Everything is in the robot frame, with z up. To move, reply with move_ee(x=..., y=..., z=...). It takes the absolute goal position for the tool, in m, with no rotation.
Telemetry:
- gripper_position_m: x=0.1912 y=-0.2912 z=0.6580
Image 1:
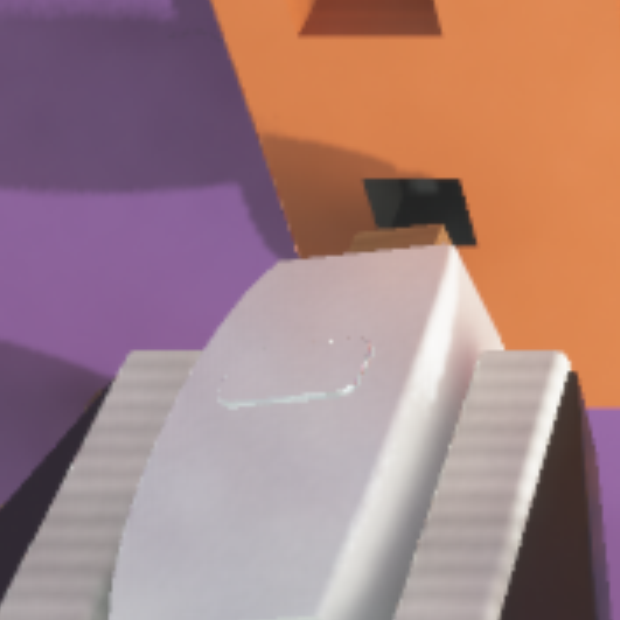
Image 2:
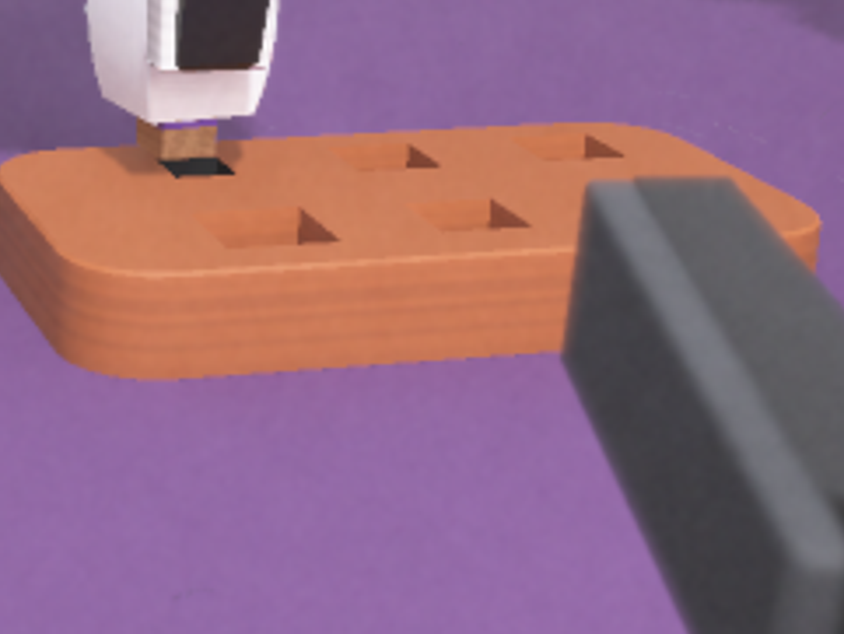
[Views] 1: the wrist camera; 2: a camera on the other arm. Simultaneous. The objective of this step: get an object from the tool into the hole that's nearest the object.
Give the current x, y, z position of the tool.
x=0.1912 y=-0.2912 z=0.6580
